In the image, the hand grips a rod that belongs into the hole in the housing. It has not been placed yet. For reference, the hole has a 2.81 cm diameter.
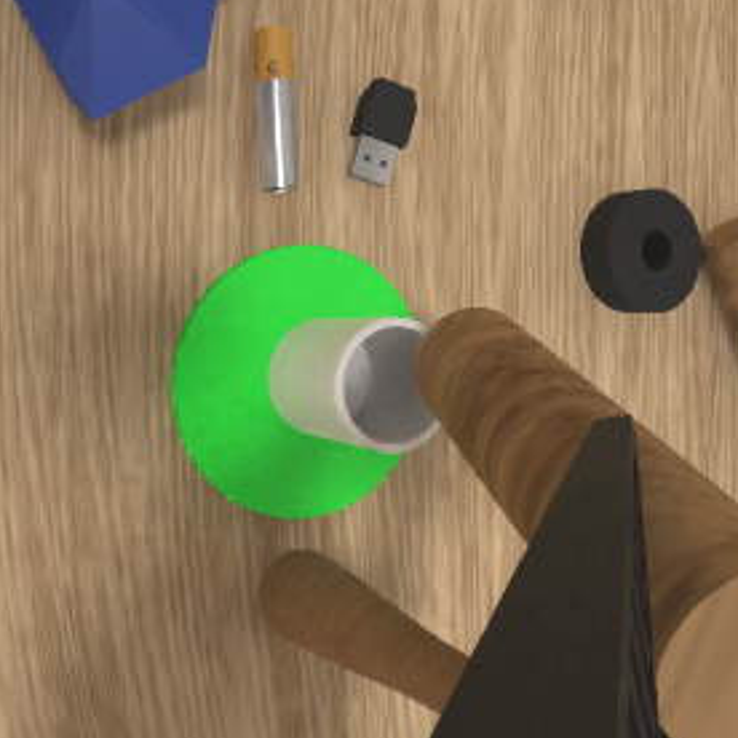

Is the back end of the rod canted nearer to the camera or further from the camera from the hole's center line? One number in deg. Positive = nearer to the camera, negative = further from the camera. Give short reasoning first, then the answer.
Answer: Tip at x=472, y=365
50 mm back along its center line: x=543, y=440
If it were straight, that would be at x=613, y=378
The difference has a component of 50.6 px nearer to the camera
At about 4.15 px/mm, that's 50.6 / 4.15 = 12.2 mm
Its back end leans asin(12.2 / 50) = 14° that way, so its tip points further from the camera
So: 14
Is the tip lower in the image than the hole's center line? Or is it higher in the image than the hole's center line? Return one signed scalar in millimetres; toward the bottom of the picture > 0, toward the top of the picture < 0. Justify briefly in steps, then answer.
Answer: Tip at x=472, y=365, hole at x=396, y=385
Gap along the axis ≈ 15.0 mm
Pushed straight in, it lands at x=439, y=362
Its miss has a component of 27.1 px toward the top of the picture
Scale that way ≈ 4.17 px/mm
Offset = 27.1 / 4.17 = 6.5 mm
So: -6.5
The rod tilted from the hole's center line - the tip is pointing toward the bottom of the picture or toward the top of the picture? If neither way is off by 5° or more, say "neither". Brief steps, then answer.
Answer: Tip at x=472, y=365
50 mm back along its center line: x=543, y=440
If it were straight, that would be at x=613, y=378
The difference has a component of 69.5 px toward the bottom of the picture
At about 5.32 px/mm, that's 69.5 / 5.32 = 13.1 mm
Its back end leans asin(13.1 / 50) = 15° that way, so its tip points toward the top of the picture
So: up
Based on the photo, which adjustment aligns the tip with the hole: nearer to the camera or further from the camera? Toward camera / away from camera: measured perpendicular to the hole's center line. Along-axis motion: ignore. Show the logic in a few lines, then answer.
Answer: Tip at x=472, y=365, hole at x=396, y=385
Gap along the axis ≈ 15.0 mm
Pushed straight in, it lands at x=439, y=362
Its miss has a component of 40.1 px further from the camera
Scale that way ≈ 3.62 px/mm
Offset = 40.1 / 3.62 = 11.1 mm
So: nearer
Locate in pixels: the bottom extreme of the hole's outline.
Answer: x=390, y=444
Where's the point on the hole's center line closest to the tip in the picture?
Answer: x=427, y=389
